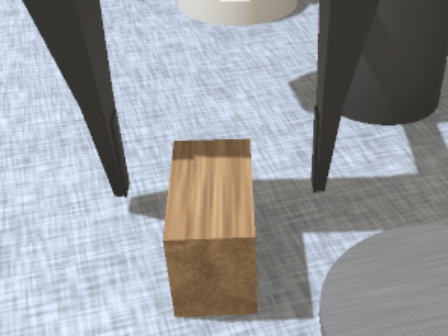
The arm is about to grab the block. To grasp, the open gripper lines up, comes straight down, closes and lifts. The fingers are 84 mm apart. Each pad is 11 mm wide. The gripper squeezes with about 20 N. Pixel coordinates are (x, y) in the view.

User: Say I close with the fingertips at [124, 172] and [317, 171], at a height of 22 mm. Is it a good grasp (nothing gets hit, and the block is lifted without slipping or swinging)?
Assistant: Yes.
